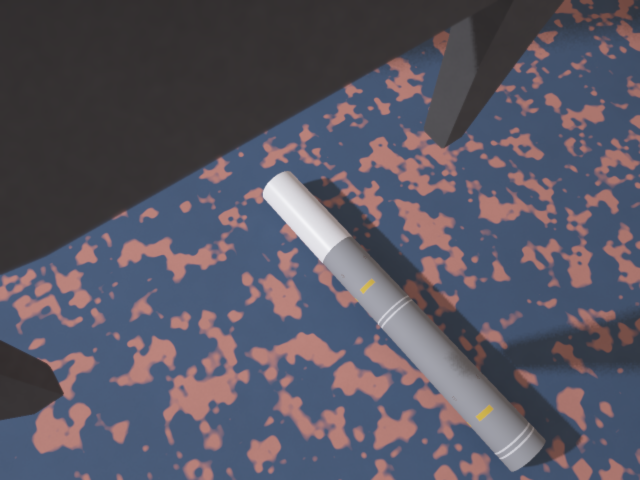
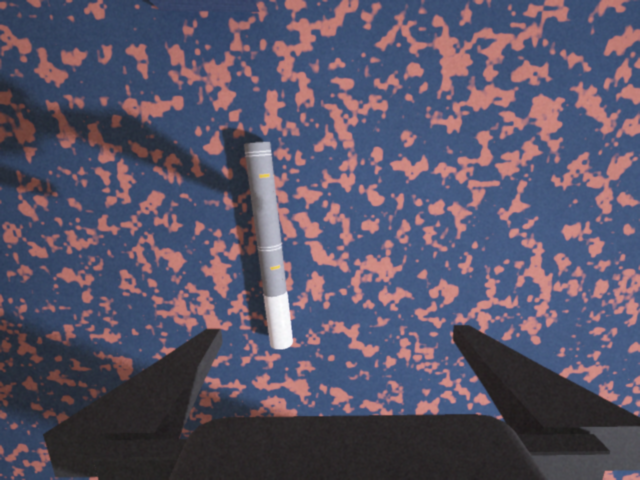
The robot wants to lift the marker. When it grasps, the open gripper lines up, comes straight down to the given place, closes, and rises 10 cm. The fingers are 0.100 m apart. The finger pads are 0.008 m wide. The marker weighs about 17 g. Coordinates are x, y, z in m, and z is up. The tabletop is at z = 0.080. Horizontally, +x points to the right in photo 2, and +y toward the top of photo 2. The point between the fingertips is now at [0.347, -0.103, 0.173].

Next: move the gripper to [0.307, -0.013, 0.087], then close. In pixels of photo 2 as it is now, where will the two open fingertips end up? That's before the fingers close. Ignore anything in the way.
[185, 127] and [349, 124]

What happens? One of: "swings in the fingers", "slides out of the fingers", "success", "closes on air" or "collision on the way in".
closes on air

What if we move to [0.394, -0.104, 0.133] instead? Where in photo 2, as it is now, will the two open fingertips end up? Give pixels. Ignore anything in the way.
[328, 297] and [509, 294]

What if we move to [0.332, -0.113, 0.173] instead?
[189, 353] and [416, 350]
